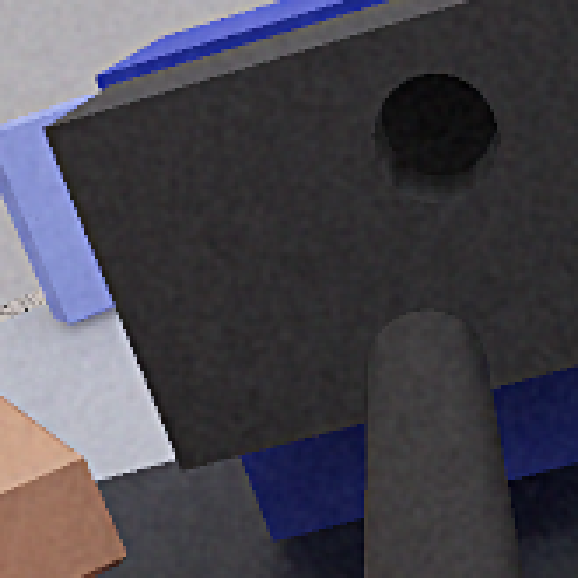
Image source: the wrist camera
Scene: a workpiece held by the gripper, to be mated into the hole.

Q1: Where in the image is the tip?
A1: (427, 368)
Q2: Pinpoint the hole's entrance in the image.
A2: (436, 139)
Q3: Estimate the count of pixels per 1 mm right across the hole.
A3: 8.8
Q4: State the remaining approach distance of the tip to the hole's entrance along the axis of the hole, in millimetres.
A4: Hard to tell from nearly end-on: probably 31 to 50 mm. A look from the side would help.
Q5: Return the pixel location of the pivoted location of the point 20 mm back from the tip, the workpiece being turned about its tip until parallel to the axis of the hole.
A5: (419, 447)
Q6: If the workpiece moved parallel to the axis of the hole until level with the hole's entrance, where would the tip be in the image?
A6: (439, 250)
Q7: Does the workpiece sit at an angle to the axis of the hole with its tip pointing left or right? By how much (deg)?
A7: left, 3°
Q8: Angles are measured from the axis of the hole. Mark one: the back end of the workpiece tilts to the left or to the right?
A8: right
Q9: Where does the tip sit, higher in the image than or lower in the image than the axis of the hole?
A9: lower
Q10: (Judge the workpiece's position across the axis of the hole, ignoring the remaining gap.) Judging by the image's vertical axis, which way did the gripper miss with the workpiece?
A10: Down
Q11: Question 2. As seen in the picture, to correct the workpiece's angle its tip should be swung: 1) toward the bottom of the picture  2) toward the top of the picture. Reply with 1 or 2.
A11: 1
